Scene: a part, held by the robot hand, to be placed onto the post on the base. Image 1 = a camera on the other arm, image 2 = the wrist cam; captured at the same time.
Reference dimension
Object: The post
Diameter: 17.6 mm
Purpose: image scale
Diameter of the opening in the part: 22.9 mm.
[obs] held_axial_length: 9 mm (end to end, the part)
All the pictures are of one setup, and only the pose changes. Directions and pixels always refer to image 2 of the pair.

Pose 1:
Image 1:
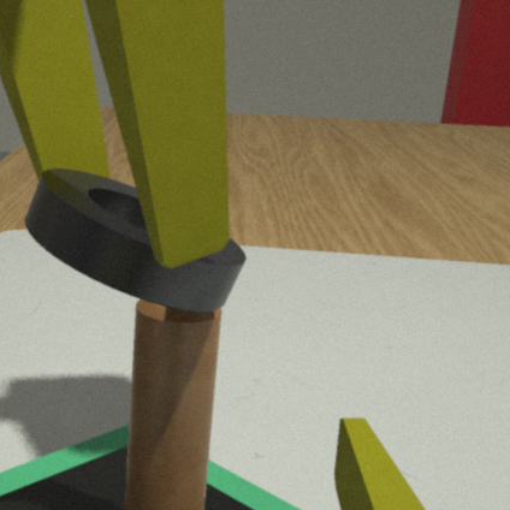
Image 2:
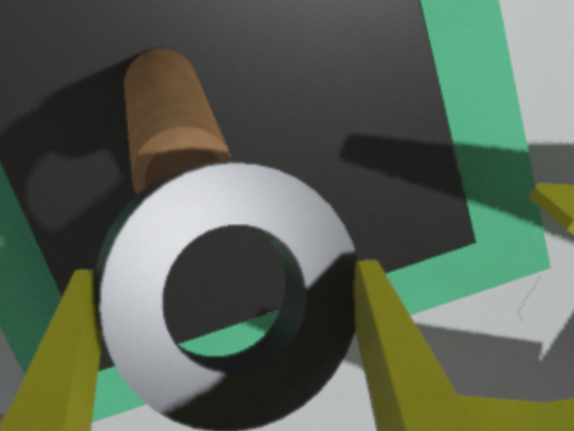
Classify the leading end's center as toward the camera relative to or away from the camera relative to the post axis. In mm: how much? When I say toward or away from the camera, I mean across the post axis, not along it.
away, 15.3 mm

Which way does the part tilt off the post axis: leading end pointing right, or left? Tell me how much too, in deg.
left, 11.8°

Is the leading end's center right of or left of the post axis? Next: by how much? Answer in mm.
right, 1.1 mm

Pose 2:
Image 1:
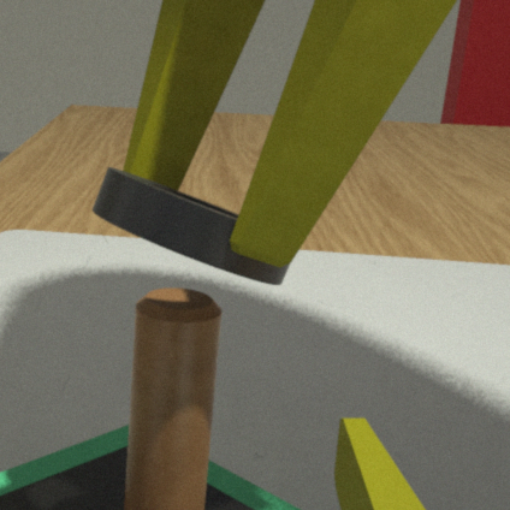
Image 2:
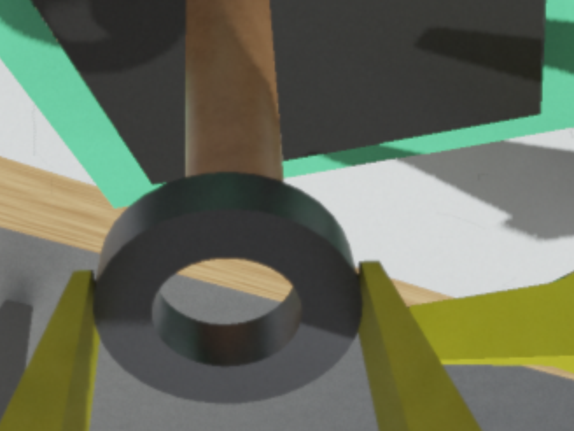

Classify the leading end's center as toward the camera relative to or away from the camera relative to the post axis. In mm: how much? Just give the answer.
toward, 2.1 mm

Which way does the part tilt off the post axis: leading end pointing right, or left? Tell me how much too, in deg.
left, 0.8°

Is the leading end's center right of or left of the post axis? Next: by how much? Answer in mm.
left, 2.2 mm

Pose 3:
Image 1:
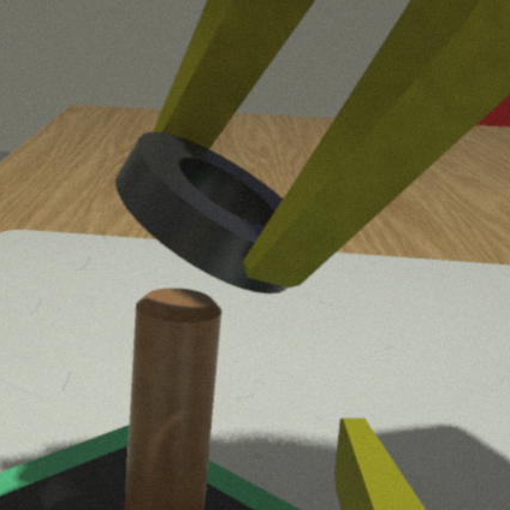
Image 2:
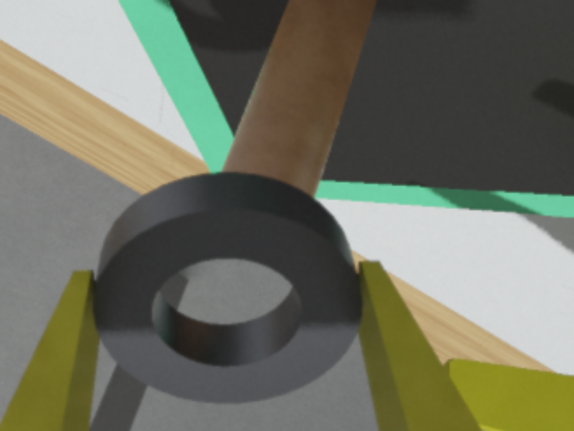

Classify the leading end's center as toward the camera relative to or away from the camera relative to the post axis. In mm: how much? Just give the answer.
toward, 4.6 mm

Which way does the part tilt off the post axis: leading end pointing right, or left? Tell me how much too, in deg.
left, 15.2°

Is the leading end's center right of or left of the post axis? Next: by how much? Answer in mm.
left, 1.7 mm
